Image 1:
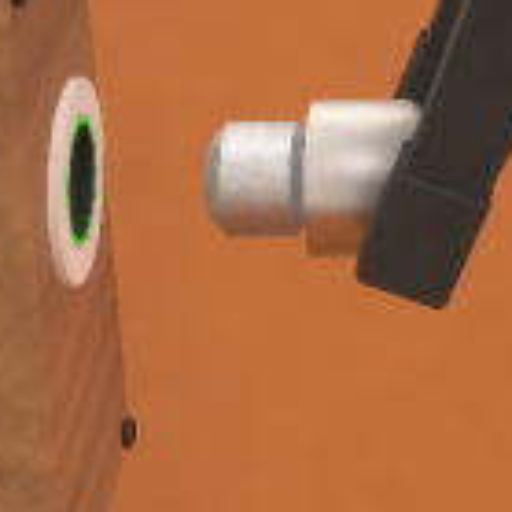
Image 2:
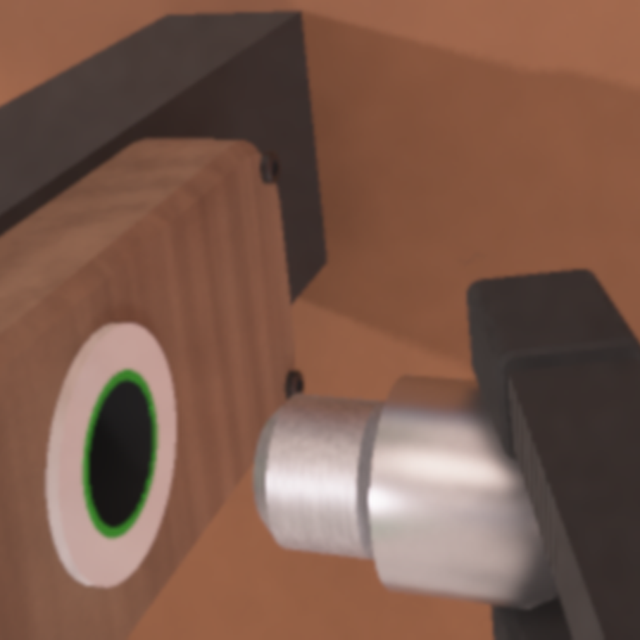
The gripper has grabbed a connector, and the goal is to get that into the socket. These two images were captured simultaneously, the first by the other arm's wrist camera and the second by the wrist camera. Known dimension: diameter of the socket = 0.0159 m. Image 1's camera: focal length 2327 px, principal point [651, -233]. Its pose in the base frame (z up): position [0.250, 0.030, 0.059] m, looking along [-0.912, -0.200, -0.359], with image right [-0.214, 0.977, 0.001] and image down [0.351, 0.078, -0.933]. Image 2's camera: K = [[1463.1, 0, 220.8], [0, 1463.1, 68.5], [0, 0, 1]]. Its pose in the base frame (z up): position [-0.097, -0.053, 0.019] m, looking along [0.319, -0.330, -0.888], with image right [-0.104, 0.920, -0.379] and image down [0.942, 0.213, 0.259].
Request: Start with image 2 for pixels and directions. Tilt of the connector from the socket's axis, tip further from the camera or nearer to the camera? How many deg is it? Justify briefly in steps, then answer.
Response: If it were straight, the connector would be seen about 69° from end-on
It's seen about 69° from end-on
Its back end leans 69 - 69 = 0°
Answer: 0 degrees

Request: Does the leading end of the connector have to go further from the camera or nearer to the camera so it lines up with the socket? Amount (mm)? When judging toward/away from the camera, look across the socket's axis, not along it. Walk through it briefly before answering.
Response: Image 2: tip at [272, 468], socket at [121, 453]
Image 1: tip at [211, 179], socket at [81, 180]
Let g be the gap along the axis, d the offset away from image 2's camera, and s the offset downward in image 2
s ≈ 0.0 mm
In image 2 it looks 15.9 mm out along the axis: 0.9 g + 0.45 d = 15.9
In image 1 it looks 0.0 mm across the axis (down is positive): 1.0 d = 0.0
Solving: g = 17.7 mm, d = 0.0 mm
Answer: 0.0 mm

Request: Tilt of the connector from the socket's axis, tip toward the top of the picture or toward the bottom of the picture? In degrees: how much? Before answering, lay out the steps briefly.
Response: Tip at [272, 468]
20 mm back along its center line: [459, 487]
If it were straight, that would be at [459, 487]
The difference has a component of 0.2 px toward the bottom of the picture
At about 10.39 px/mm, that's 0.2 / 10.39 = 0.0 mm
Its back end leans asin(0.0 / 20) = 0° that way
Answer: 0 degrees

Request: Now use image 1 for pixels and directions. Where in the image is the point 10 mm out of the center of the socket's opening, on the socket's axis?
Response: [154, 180]

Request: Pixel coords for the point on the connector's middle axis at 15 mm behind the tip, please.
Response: [320, 178]

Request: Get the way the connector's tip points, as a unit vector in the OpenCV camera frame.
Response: [-1.00, 0.01, -0.02]

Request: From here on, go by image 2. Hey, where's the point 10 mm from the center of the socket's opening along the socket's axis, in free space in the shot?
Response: [205, 461]

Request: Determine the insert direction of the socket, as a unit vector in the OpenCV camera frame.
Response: [-0.92, 0.01, 0.40]

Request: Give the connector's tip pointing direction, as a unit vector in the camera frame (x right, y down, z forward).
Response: [-0.92, 0.01, 0.40]

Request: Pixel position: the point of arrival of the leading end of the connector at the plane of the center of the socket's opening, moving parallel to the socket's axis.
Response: [122, 452]

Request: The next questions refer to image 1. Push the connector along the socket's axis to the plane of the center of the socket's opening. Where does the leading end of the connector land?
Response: [81, 180]
